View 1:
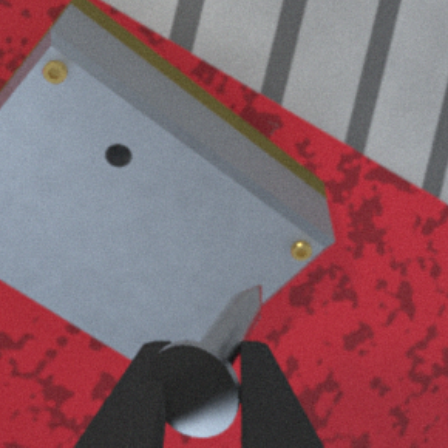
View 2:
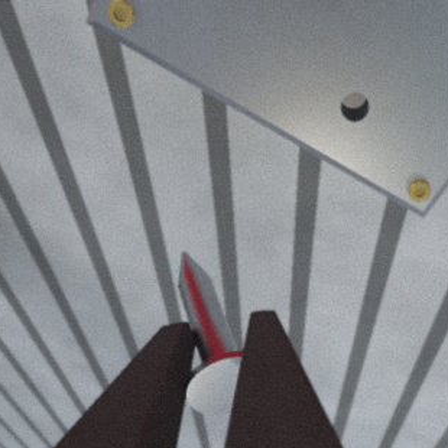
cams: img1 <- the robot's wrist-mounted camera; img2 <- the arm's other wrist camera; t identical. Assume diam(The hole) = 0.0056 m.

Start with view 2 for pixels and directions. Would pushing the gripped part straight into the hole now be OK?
Not yet. Tilt the gripped part's tail end 22 deg left and 8 deg closer to the camera, pivoting on its leading end. Move the gripped part 24.7 mm right and 12.6 mm closer to the camera. Then push it straight in.
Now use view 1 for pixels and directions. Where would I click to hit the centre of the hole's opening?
x=118, y=155
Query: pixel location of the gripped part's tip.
x=259, y=286
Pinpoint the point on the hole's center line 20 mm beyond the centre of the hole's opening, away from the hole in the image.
x=100, y=212
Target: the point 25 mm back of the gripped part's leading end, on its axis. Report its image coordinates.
x=196, y=383
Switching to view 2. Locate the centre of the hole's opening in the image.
x=354, y=107
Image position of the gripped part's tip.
x=184, y=253
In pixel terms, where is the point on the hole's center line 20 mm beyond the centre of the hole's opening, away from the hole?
x=359, y=143
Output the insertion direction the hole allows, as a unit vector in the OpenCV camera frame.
[0.01, -0.61, 0.79]
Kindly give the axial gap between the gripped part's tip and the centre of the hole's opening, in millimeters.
43.2 mm
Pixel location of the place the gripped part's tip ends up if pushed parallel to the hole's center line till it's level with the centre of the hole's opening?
x=222, y=148
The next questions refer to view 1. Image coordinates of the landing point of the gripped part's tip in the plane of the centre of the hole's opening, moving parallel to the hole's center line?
x=252, y=141
